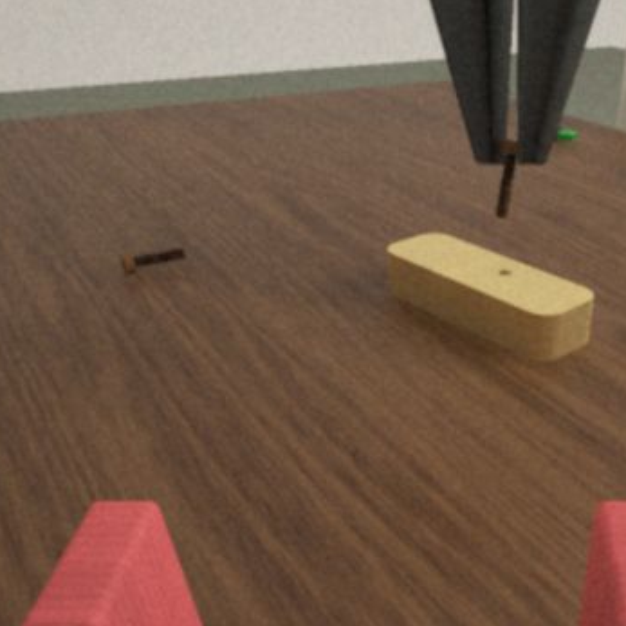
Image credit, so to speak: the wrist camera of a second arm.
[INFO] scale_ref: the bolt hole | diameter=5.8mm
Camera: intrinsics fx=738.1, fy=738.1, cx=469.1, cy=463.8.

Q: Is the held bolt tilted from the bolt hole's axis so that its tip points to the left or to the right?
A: Left
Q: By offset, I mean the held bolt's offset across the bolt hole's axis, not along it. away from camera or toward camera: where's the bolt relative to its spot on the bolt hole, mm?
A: toward camera, 4.3 mm
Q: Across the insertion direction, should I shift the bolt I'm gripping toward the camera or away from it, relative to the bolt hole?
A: I should shift it away from the camera.
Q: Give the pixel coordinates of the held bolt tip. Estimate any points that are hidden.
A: (501, 217)
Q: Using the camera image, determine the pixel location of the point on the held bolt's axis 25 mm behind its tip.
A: (513, 146)
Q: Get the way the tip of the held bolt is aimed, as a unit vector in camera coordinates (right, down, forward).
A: [-0.15, 0.88, 0.44]
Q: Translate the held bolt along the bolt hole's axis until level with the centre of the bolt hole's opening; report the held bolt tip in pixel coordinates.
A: (498, 276)
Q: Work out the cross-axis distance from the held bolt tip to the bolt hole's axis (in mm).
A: 5.0 mm
